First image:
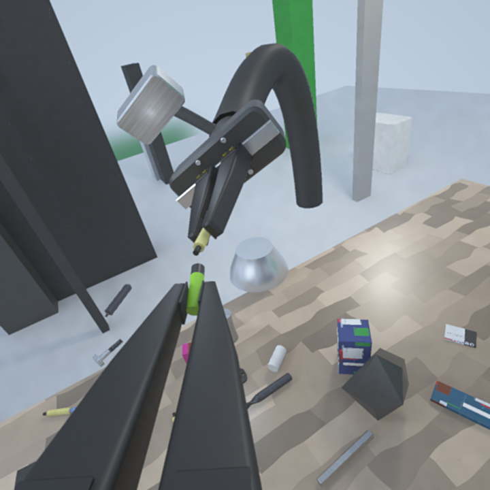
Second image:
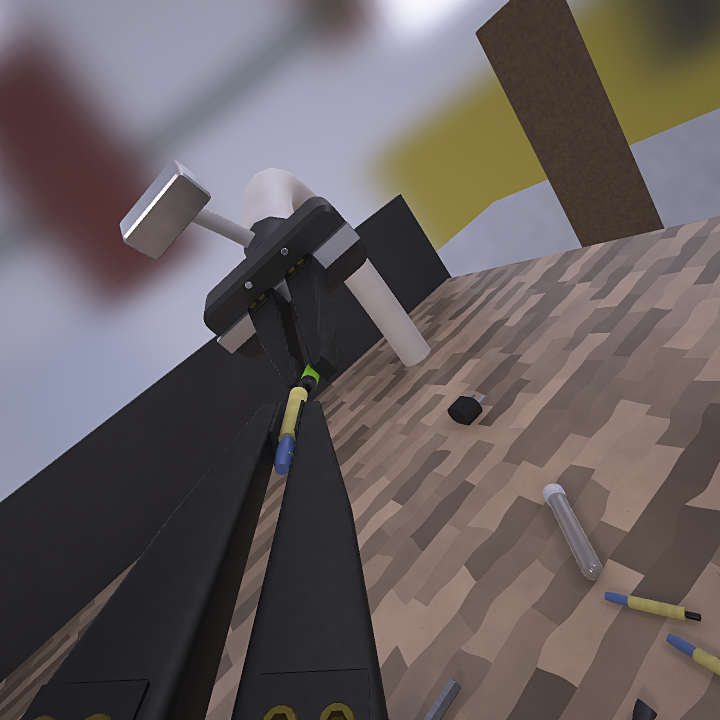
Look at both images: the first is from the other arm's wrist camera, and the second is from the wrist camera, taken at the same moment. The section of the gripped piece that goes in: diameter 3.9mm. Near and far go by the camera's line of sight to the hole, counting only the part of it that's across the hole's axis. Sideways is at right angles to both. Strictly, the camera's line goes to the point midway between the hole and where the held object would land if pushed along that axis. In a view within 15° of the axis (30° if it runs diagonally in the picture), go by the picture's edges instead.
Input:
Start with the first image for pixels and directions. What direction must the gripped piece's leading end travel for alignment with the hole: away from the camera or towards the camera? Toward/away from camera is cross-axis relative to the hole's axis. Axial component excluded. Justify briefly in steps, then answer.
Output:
The first image: leading end at (195, 253), hole at (198, 267)
The second image: leading end at (300, 385), hole at (306, 388)
Let g be the gap along the axis, d the offset away from the first image's camera, and s the offset to the right in the first image
s ≈ -2.3 mm
In the first image it looks 8.4 mm out along the axis: 0.71 g - 0.71 d - 0.01 s = 8.4
In the second image it looks -2.6 mm across the axis (right is positive): 0.97 d - 0.25 s = -2.6
Solving: g = 8.5 mm, d = -3.3 mm
Answer: away

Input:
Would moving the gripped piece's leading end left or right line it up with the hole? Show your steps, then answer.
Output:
Leading end at (195, 253), hole at (198, 267)
Gap along the axis ≈ 8.6 mm
Pushed straight in, it lands at (194, 263)
Its miss has a component of 4.0 px left
Scale that way ≈ 1.73 px/mm
Offset = 4.0 / 1.73 = 2.3 mm
Answer: right

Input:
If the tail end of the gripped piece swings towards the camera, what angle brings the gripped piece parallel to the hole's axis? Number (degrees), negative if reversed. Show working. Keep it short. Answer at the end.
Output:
Leading end at (195, 253)
20 mm back along its center line: (204, 237)
If it were straight, that would be at (197, 232)
The difference has a component of 3.5 px away from the camera
At about 1.19 px/mm, that's 3.5 / 1.19 = 2.9 mm
Its tail end leans asin(2.9 / 20) = 8° that way, so its leading end points towards the camera
Answer: +8

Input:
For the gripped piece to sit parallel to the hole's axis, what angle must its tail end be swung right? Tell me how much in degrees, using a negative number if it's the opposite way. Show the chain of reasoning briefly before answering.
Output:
Leading end at (195, 253)
20 mm back along its center line: (204, 237)
If it were straight, that would be at (197, 232)
The difference has a component of 6.5 px right
At about 1.55 px/mm, that's 6.5 / 1.55 = 4.2 mm
Its tail end leans asin(4.2 / 20) = 12° that way, so its leading end points left
Answer: -12
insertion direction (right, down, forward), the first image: [0.04, 0.66, -0.75]
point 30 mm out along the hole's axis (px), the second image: (297, 411)
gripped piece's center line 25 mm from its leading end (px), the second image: (292, 421)
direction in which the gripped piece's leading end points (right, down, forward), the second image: [0.02, -0.48, 0.88]
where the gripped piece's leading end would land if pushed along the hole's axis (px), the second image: (303, 380)

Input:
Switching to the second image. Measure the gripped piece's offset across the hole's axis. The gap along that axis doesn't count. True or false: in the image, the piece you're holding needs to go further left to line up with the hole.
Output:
False
